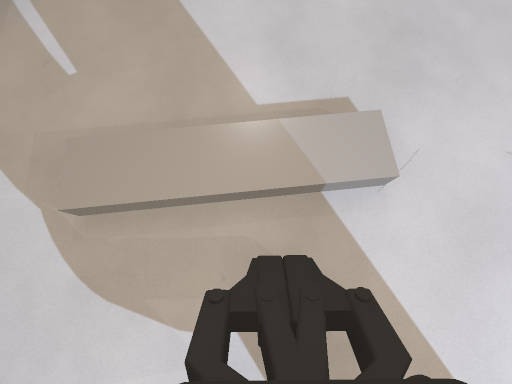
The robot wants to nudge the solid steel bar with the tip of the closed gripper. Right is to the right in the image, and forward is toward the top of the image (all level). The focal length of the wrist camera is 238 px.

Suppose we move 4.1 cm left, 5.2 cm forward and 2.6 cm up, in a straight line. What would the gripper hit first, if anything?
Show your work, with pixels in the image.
Path of the gripper's tip: (281, 267) to (162, 106)
Height above the table: 0.7 cm to 3.3 cm
Nothing is in the way.
Answer: Nothing

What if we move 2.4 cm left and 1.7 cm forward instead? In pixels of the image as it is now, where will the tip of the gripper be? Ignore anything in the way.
(219, 222)
